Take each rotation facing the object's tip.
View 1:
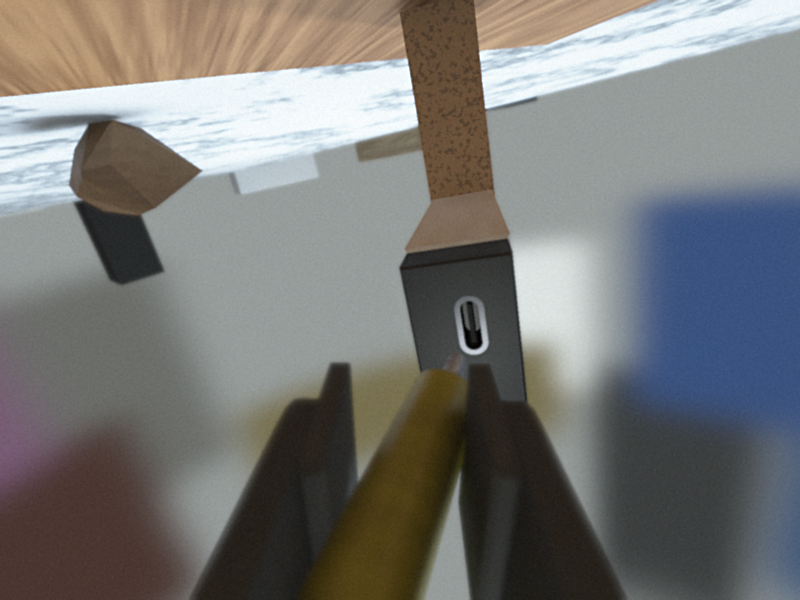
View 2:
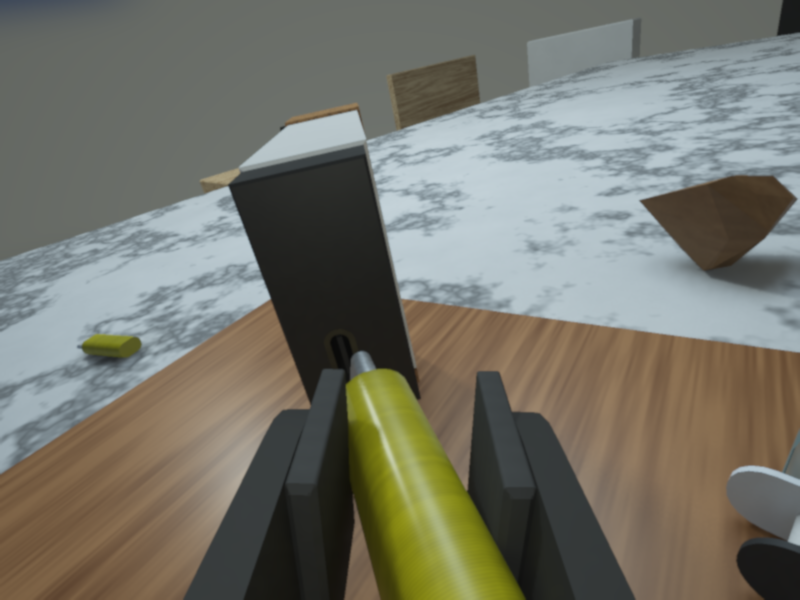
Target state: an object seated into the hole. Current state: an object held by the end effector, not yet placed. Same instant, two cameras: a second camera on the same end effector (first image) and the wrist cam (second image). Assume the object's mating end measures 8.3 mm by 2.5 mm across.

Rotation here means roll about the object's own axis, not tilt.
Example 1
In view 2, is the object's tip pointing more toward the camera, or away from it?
away

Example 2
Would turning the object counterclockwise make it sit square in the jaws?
no
